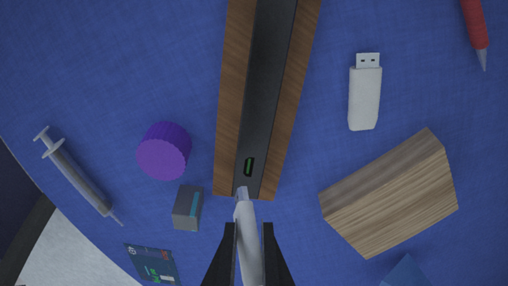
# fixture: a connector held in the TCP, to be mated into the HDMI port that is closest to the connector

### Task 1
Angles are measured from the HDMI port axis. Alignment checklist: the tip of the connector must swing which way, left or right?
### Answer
right
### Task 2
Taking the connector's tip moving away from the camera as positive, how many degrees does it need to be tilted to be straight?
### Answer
17°
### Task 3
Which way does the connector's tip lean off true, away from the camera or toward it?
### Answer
Toward
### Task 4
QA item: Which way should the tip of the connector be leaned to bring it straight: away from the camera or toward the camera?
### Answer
The tip should be leaned 17° away from the camera.
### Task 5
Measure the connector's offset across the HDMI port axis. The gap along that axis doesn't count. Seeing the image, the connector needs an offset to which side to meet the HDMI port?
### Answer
The right
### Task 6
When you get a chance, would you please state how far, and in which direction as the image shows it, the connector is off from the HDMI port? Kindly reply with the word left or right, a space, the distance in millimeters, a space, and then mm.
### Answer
left 4 mm
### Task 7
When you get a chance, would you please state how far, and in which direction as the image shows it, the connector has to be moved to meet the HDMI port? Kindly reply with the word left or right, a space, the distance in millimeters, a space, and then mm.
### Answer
right 4 mm
